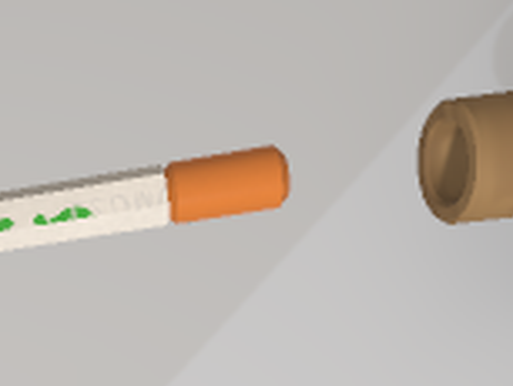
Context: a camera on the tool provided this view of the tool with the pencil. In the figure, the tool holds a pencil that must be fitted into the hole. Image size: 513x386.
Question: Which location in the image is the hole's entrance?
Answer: [445, 162]
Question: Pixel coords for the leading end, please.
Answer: [283, 175]
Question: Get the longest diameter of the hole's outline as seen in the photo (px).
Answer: 83 px
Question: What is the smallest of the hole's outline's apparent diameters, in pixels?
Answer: 42 px
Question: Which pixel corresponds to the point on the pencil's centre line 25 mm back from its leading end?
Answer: [67, 210]
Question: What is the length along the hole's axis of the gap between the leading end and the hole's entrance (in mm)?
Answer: 17.9 mm
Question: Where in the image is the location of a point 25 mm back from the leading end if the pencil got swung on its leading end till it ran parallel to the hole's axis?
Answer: [69, 202]
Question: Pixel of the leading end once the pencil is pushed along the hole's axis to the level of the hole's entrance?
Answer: [446, 154]
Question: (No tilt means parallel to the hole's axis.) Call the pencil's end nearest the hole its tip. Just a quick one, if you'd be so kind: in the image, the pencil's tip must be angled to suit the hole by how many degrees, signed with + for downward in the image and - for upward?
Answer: +2°
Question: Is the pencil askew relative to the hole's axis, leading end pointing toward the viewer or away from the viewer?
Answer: Toward
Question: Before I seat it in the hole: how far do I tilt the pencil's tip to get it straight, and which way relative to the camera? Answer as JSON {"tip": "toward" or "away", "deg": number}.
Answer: {"tip": "away", "deg": 7}
